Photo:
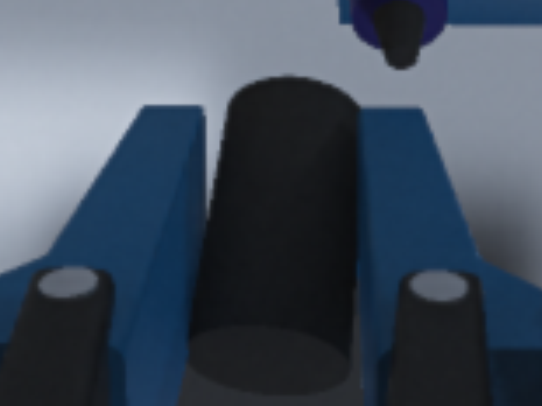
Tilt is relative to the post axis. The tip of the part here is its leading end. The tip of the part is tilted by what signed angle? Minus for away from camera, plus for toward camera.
+5.1°

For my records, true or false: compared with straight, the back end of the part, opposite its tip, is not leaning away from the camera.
False

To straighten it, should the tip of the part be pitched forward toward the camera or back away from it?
The tip should be pitched back away from the camera.

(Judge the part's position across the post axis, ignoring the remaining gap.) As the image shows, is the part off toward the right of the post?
No

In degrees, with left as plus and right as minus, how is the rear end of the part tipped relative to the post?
+4.3°

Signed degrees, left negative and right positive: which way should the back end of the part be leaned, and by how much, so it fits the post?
+4.3°

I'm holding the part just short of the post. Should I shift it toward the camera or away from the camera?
I should shift it toward the camera.

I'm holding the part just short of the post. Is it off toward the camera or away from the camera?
It's off away from the camera.
